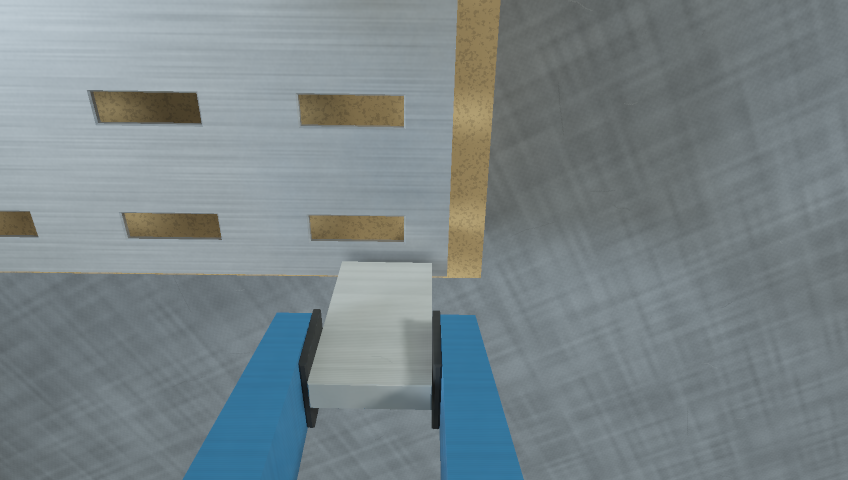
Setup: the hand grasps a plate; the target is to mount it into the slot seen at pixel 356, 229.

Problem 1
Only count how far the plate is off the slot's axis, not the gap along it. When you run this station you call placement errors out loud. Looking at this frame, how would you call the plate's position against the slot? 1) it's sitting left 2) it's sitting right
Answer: 2

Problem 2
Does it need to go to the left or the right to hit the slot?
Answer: left

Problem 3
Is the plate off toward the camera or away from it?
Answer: away

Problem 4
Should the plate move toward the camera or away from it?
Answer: toward
